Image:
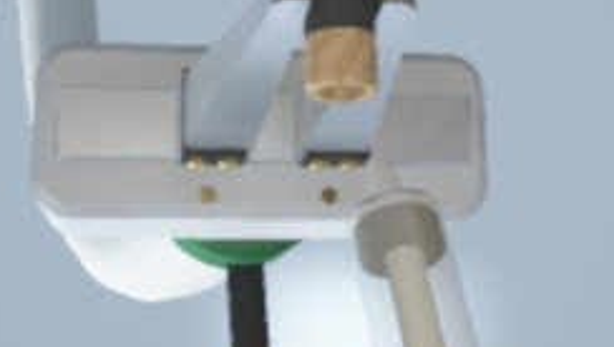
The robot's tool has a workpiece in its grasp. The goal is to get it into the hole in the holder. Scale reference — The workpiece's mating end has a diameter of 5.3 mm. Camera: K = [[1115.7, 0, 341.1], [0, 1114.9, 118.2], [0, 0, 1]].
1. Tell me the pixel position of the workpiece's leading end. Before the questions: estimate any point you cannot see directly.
(380, 159)
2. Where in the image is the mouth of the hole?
(342, 92)
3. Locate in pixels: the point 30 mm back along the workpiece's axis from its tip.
(415, 309)
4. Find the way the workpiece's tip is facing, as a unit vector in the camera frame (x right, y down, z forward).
[-0.17, -0.78, 0.60]
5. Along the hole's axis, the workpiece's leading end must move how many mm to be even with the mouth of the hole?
12.1 mm
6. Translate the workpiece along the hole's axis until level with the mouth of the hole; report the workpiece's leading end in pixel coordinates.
(378, 95)
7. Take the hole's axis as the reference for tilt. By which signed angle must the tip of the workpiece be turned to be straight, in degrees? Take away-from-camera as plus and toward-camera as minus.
-19°
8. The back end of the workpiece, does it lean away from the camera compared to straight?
No
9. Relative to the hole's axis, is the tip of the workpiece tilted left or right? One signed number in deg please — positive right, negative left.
-8
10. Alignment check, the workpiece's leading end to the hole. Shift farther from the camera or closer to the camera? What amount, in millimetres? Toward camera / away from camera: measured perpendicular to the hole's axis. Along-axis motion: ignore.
closer, 1.9 mm
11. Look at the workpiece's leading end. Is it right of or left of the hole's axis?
right
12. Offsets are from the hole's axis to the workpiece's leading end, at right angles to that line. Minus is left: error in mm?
6.4 mm
